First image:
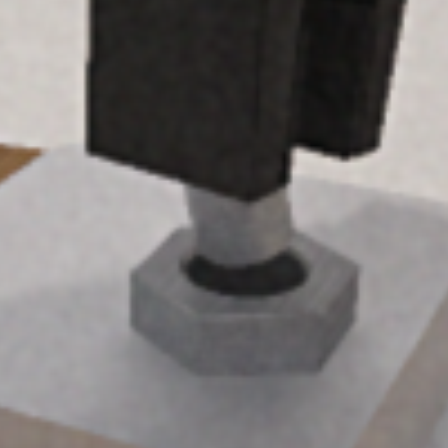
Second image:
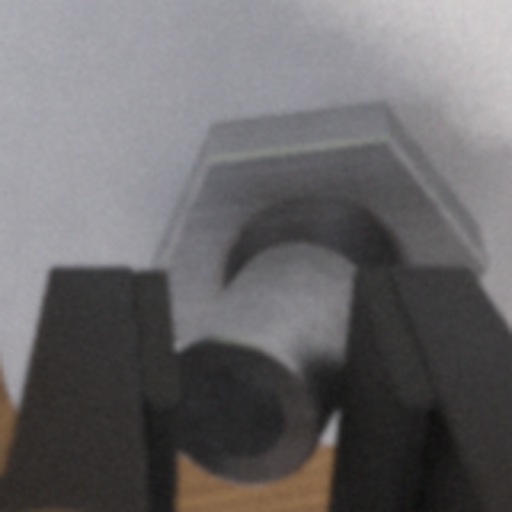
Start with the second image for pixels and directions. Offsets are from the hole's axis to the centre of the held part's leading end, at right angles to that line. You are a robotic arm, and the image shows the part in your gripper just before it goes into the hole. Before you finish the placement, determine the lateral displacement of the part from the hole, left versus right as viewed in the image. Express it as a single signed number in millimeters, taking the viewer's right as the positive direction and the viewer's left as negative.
-0.8 mm
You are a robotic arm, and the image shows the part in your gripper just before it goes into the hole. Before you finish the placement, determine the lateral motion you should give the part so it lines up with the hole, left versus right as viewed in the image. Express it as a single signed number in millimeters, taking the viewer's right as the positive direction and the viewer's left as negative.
+0.8 mm
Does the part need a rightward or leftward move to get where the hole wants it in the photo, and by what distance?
Rightward, 0.8 mm
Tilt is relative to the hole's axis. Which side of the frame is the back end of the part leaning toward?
Left
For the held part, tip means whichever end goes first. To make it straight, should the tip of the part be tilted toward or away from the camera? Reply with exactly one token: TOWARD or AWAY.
TOWARD
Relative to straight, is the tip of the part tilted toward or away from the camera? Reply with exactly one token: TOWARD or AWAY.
AWAY
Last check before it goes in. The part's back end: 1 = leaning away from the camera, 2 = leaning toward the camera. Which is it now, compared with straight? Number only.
2
